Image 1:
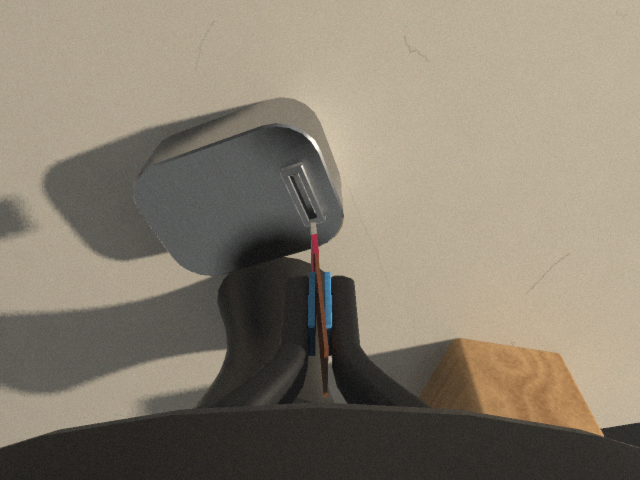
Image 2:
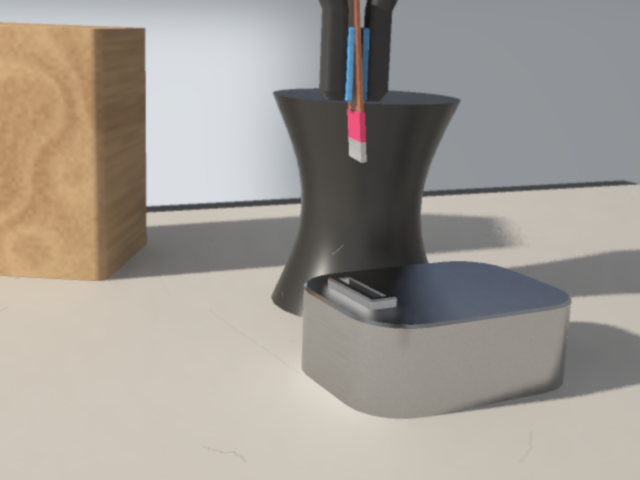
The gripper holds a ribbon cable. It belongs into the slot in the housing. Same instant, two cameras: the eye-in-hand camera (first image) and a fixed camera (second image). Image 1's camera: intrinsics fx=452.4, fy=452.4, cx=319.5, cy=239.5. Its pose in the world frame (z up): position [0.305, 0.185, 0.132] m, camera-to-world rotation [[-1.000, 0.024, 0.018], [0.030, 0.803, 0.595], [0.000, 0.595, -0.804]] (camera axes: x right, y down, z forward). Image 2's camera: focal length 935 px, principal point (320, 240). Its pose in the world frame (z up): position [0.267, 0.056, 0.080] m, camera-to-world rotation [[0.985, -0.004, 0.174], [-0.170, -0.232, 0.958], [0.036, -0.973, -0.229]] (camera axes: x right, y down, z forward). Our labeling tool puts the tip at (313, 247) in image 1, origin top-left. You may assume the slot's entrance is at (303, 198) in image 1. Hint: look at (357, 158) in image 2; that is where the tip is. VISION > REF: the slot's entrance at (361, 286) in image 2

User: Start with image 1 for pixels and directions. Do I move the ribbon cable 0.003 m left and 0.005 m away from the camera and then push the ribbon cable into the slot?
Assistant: No. Swing the ribbon cable's back end 4.4° left and 2.5° towards the camera, pivoting on its tip. Turn it 19.9° counterclockwise, as seen from its back end. Then make that move, and push it straight in.
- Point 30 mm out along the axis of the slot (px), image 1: (299, 266)
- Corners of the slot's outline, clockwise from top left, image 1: (289, 176), (297, 174), (317, 218), (309, 220)
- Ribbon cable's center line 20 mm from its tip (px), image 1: (320, 315)
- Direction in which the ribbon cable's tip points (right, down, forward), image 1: [-0.08, -0.63, 0.77]
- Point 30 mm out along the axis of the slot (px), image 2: (367, 152)
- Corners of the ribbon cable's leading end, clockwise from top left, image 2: (349, 155), (354, 155), (366, 162), (361, 162)
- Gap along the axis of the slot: 0.029 m
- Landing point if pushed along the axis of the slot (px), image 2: (351, 293)
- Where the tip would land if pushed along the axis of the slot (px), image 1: (314, 182)
